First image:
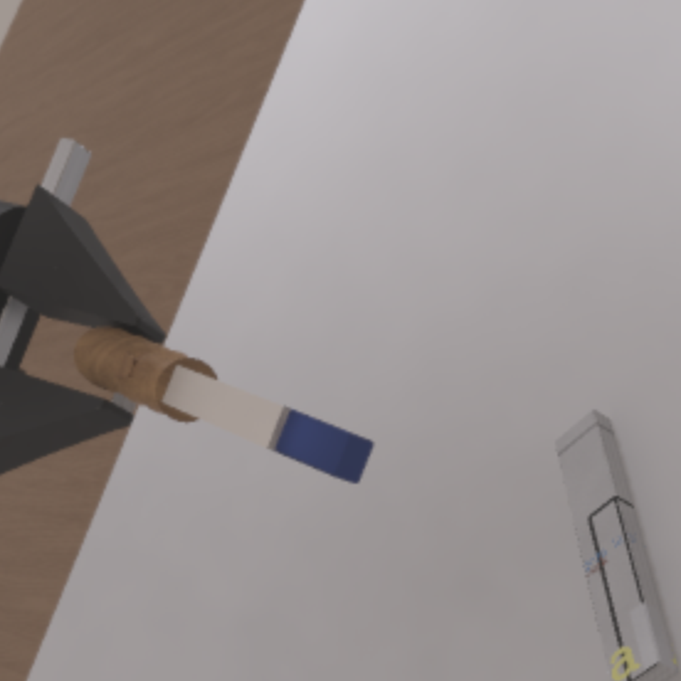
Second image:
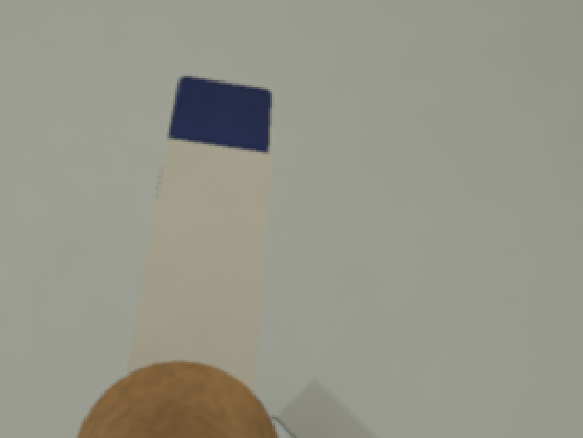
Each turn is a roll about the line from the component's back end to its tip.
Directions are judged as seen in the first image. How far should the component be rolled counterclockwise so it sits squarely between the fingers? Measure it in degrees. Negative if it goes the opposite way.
-7
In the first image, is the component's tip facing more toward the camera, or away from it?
toward
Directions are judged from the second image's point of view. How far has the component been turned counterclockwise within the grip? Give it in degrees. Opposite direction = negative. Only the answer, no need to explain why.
-7
